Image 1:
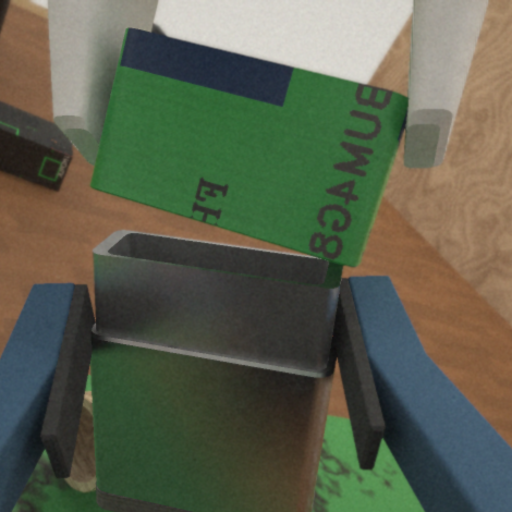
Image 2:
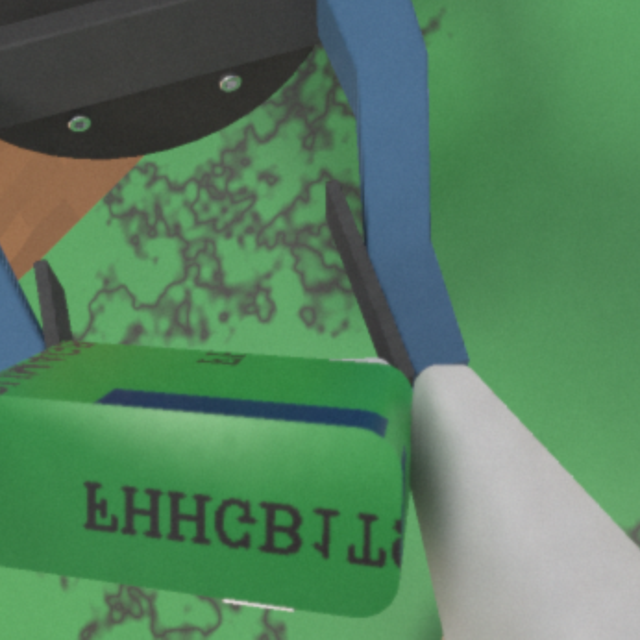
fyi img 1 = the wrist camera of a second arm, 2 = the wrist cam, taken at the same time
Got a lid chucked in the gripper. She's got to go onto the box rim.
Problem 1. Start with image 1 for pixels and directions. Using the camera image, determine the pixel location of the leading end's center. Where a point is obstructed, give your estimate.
(225, 226)
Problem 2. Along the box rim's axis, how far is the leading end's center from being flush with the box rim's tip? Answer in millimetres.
5.6 mm
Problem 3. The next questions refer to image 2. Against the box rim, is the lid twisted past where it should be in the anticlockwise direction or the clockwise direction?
clockwise
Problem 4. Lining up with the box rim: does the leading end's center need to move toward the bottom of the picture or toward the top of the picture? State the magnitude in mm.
up, 1.1 mm
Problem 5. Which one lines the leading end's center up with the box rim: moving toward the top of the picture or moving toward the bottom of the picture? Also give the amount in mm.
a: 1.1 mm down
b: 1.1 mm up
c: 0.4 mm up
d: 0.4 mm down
b
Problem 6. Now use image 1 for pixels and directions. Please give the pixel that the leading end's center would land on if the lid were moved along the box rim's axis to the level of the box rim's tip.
(223, 255)
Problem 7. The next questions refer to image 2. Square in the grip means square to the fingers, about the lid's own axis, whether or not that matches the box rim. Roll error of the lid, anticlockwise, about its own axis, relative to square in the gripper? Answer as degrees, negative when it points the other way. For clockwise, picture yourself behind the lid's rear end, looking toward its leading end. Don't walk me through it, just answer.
-1
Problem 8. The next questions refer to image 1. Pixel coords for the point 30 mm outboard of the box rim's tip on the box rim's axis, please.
(228, 82)
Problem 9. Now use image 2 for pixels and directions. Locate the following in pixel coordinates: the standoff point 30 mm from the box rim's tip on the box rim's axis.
(197, 403)
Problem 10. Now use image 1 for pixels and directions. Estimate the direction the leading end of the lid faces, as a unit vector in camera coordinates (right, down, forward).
[-0.27, 0.94, 0.21]
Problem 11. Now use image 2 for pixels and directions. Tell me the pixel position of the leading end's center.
(218, 420)
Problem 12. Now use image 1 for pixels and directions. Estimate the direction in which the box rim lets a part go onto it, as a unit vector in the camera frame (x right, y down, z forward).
[-0.06, 0.88, 0.47]
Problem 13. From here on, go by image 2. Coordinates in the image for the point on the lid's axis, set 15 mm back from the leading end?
(184, 459)
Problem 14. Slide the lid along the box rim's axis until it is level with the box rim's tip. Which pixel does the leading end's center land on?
(222, 421)
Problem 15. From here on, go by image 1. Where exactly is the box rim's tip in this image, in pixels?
(218, 256)
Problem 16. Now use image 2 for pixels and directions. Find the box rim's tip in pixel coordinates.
(227, 413)
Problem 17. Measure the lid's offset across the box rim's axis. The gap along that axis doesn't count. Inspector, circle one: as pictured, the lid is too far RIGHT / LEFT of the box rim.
Left
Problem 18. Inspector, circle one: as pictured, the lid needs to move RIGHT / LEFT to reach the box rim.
Right
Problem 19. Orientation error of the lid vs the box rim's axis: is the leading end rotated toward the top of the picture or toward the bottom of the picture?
up
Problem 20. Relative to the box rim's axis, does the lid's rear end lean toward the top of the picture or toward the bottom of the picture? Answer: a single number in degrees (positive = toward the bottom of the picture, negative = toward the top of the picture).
18
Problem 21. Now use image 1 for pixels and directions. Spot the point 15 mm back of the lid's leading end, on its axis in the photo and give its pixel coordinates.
(248, 142)
